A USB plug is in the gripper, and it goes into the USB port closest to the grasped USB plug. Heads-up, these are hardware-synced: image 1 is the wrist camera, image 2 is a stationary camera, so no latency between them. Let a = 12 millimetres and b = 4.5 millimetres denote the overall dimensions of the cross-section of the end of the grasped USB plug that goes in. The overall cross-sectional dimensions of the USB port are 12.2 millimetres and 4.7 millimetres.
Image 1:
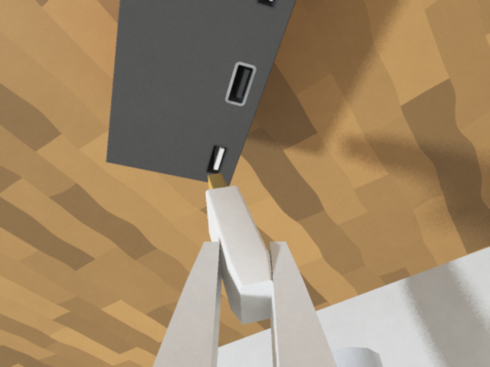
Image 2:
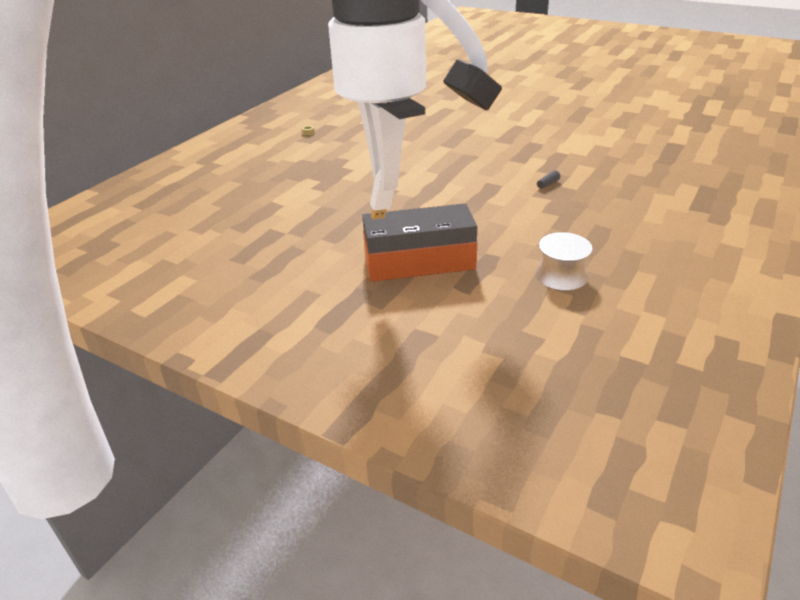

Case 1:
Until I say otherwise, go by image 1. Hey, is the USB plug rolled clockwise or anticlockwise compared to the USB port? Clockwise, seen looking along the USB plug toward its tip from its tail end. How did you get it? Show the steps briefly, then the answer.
Across its tip, its midline runs from (208, 190) to (222, 188)
Matched to the USB port, that would run from (209, 188) to (222, 190)
So it's rolled about 17° anticlockwise
So: Anticlockwise

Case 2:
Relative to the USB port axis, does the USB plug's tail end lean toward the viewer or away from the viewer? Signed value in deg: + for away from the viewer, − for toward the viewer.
-10

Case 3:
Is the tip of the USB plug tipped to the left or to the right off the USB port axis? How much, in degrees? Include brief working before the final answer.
Tip at (215, 189)
30 mm back along its center line: (237, 248)
If it were straight, that would be at (213, 263)
The difference has a component of 22.7 px to the right
At about 3.8 px/mm, that's 22.7 / 3.8 = 6.0 mm
Its tail end leans asin(6.0 / 30) = 12° that way, so its tip points to the left
So: Left, 12 deg
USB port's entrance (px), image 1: (216, 160)
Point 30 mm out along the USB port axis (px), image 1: (214, 220)
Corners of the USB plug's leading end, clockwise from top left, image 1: (207, 174), (221, 172), (223, 203), (210, 205)
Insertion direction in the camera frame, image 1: [-0.04, -0.65, 0.76]
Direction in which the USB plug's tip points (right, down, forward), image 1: [-0.25, -0.50, 0.83]
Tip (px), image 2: (377, 217)
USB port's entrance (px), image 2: (378, 232)
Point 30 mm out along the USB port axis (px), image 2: (376, 203)
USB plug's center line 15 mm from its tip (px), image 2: (380, 203)
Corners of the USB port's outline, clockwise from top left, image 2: (371, 231), (385, 230), (385, 233), (372, 234)
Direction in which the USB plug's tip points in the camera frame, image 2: [-0.20, 0.70, 0.69]
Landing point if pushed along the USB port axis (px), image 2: (378, 232)
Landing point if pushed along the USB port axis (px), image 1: (216, 160)
